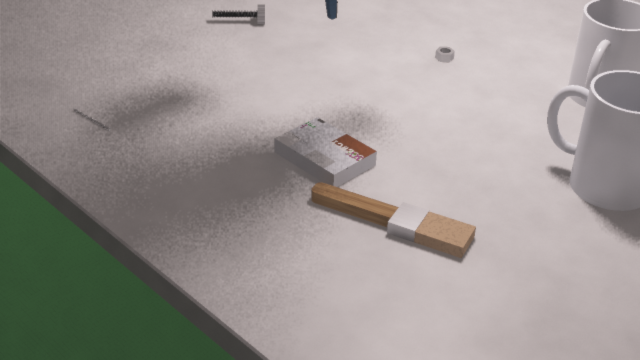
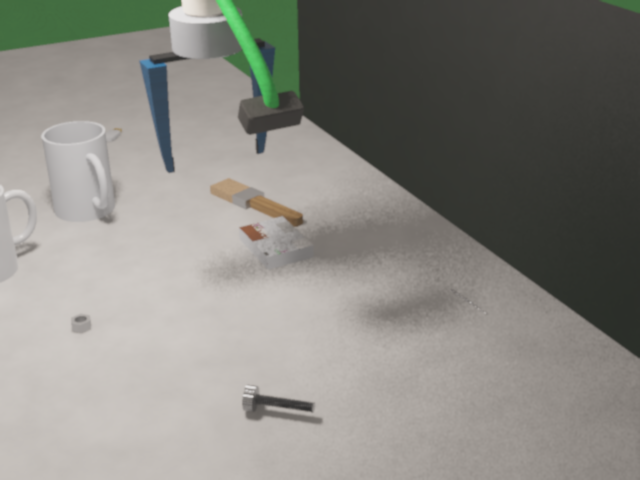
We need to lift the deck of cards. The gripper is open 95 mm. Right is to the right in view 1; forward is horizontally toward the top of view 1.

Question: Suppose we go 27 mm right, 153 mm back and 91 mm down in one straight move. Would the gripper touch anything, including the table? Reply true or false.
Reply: false
